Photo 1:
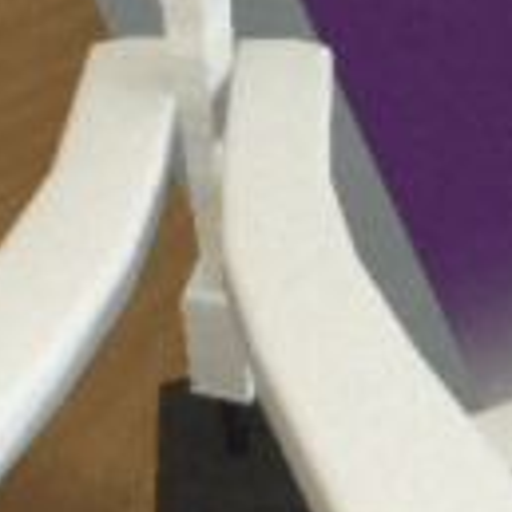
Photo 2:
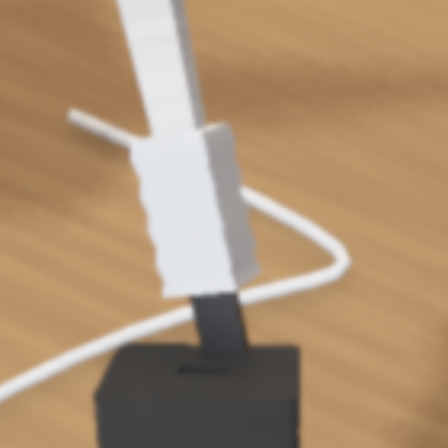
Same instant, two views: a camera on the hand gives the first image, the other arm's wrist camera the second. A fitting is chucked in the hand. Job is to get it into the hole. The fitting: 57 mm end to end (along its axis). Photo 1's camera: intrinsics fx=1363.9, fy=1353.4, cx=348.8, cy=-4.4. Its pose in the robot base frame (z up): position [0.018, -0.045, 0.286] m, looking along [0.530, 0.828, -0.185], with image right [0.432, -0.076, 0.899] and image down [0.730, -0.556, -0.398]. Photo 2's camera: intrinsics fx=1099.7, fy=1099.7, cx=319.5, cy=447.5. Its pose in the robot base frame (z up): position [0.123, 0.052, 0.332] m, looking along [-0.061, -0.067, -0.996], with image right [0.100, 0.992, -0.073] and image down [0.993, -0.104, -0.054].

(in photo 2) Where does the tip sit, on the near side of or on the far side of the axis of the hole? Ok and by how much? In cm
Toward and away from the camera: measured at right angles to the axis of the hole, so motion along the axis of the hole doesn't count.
Near side, 0.03 cm
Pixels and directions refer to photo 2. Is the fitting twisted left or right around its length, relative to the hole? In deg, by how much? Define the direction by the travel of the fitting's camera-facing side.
Left, 20 degrees
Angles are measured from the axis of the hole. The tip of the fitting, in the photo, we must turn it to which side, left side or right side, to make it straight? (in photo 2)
left
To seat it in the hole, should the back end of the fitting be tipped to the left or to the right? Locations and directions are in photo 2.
right
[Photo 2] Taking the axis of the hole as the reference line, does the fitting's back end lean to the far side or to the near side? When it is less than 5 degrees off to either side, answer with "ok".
ok
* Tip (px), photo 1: (236, 408)
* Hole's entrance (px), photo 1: (236, 438)
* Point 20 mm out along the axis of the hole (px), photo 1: (229, 263)
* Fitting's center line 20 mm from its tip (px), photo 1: (222, 263)
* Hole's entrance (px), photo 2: (202, 369)
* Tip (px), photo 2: (228, 353)
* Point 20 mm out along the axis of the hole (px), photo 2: (194, 131)
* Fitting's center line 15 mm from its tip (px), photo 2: (190, 179)
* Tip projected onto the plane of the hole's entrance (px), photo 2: (229, 369)
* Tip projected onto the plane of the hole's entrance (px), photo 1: (236, 420)
